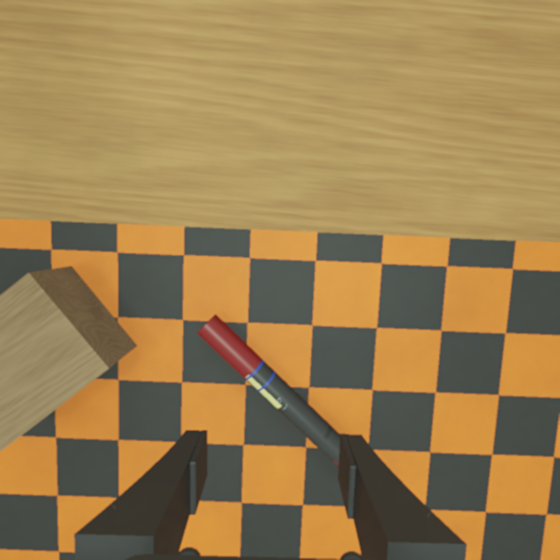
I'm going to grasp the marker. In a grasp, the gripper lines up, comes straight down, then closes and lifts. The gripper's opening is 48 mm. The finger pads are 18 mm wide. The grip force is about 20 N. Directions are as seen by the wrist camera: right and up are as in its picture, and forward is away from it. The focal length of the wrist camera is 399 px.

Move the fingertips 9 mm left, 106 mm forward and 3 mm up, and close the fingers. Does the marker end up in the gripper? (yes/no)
yes

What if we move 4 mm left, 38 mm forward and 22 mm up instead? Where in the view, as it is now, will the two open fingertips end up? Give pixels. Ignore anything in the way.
(214, 368) and (318, 371)

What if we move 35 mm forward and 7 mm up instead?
(221, 402) and (327, 405)

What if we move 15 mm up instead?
(207, 411) and (338, 414)

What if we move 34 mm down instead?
(207, 545) and (338, 549)
